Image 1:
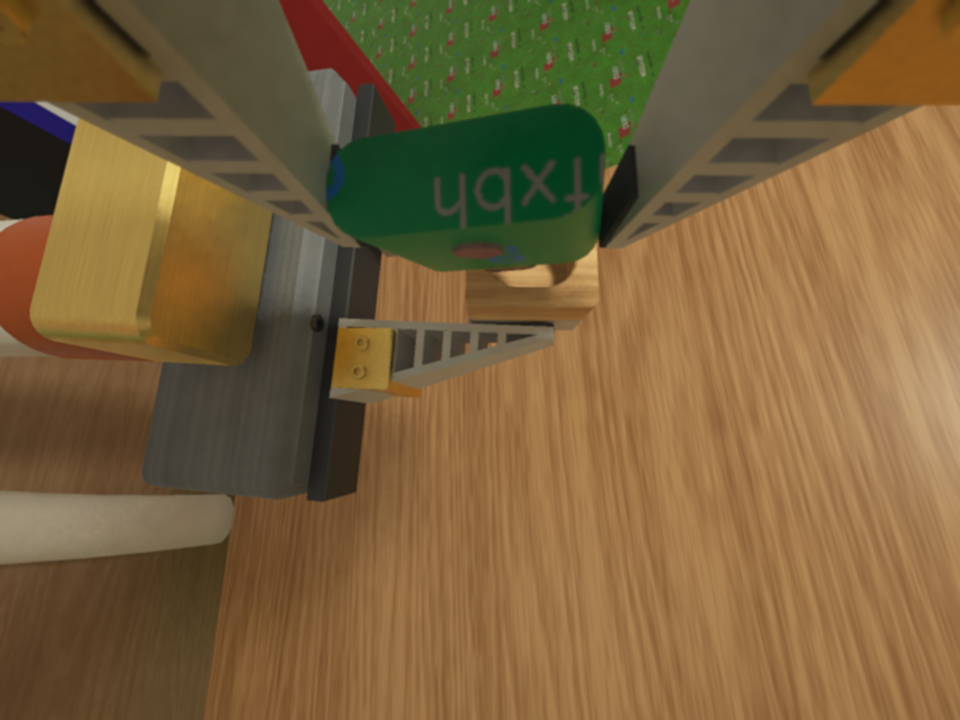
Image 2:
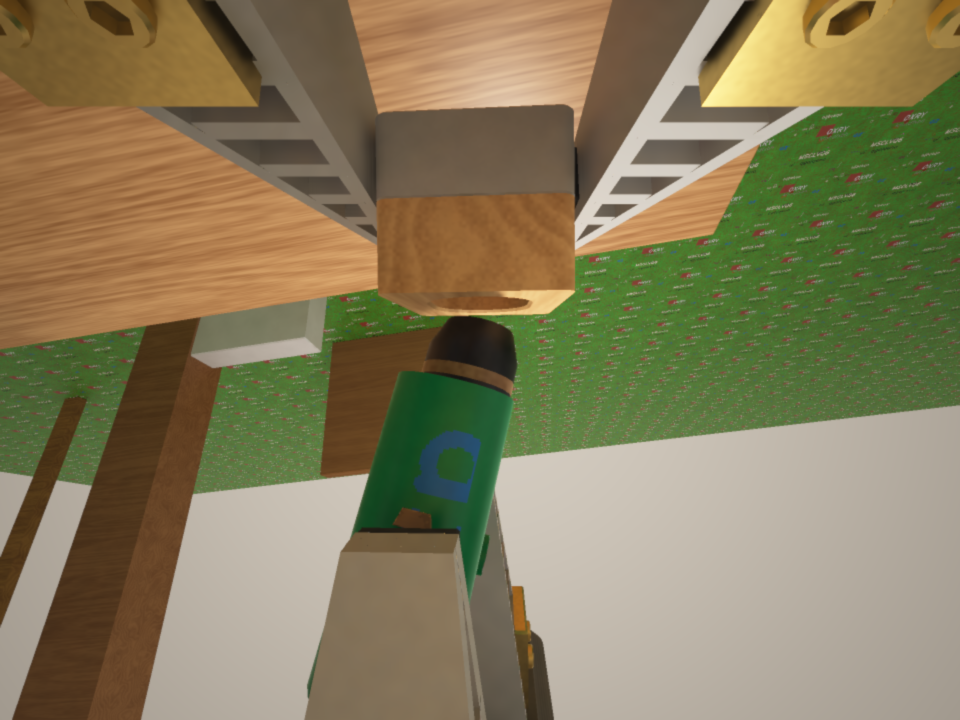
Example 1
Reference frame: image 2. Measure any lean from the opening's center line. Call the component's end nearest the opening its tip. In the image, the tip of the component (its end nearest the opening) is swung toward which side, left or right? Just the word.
right

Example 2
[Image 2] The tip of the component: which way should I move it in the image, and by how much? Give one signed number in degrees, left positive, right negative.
14°

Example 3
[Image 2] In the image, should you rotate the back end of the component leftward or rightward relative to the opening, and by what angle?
Rightward, 14°

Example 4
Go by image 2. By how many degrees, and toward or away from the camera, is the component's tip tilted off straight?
15 degrees, away from the camera.

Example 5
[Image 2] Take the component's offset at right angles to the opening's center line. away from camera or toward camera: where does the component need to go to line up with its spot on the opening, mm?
away from camera, 5.1 mm

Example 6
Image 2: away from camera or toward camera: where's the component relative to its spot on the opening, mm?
toward camera, 5.1 mm
